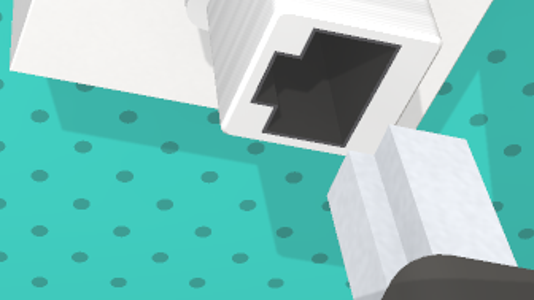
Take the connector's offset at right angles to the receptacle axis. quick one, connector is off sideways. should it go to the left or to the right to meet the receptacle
to the left
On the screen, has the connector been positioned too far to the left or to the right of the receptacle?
It has been positioned too far to the right.
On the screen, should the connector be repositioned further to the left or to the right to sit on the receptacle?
It should be repositioned further to the left.
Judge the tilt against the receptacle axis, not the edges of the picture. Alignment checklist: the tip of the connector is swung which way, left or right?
left
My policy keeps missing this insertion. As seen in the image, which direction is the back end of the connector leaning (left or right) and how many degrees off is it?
Right, 3 degrees
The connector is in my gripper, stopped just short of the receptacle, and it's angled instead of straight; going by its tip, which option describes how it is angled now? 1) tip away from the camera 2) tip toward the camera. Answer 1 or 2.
1
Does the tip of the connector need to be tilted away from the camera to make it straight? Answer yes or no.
no
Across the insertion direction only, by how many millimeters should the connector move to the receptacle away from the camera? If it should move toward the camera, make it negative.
-3.1 mm
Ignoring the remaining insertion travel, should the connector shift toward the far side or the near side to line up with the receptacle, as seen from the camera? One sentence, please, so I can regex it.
It should shift toward the near side.
